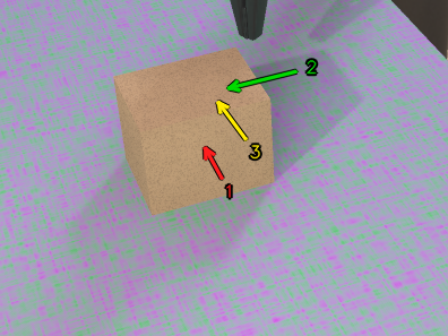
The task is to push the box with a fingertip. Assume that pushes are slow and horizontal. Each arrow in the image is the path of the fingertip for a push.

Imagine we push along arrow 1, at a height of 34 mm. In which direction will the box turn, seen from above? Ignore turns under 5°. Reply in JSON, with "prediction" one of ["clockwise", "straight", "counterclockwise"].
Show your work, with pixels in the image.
The push goes from (221, 178) to (205, 148).
In the image, it goes mostly up.
The center of mass is at (194, 129). Projected to the push's height, it's at (195, 135).
The push's line passes through the center of mass.
Pushing up, through the center of mass, slides it with almost no turn.
Answer: {"prediction": "straight"}
